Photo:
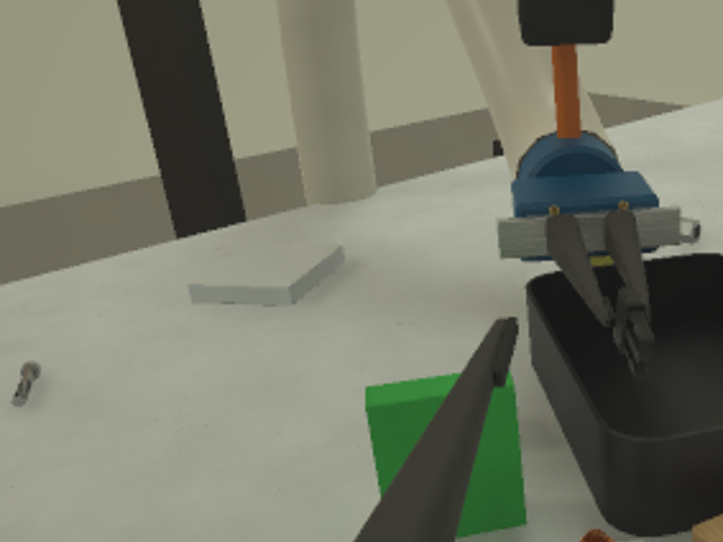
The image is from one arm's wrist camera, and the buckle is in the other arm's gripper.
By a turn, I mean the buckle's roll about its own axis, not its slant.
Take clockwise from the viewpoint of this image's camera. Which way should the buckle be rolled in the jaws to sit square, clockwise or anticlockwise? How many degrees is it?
Anticlockwise, 9°

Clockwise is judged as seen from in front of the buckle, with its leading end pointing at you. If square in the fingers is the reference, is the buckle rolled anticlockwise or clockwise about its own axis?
Clockwise
